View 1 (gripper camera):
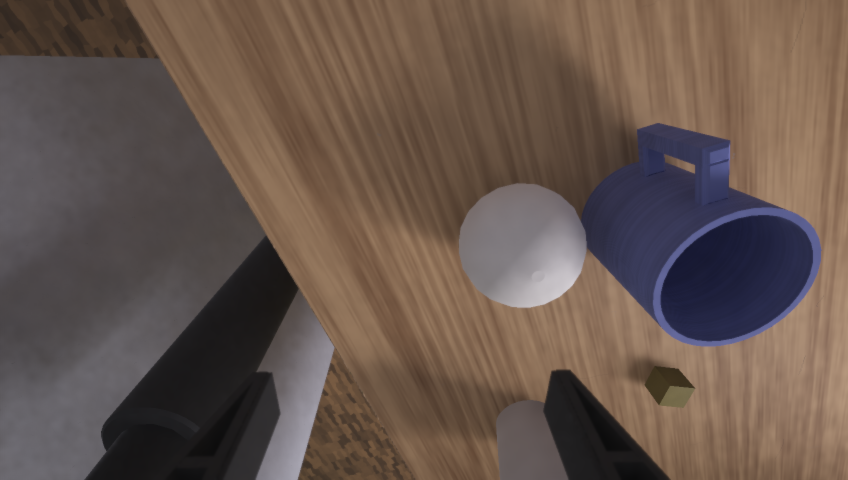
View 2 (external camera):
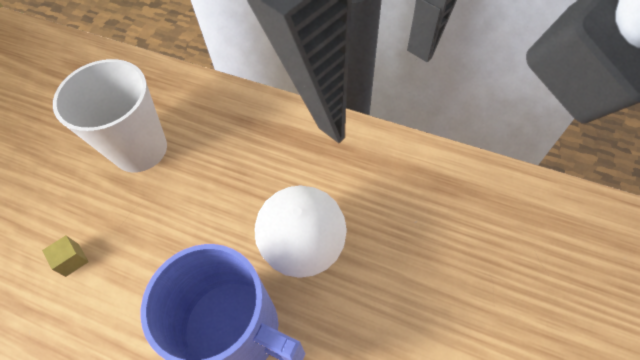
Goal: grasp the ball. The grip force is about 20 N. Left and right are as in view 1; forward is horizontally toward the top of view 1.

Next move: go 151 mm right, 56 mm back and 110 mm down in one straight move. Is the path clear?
No
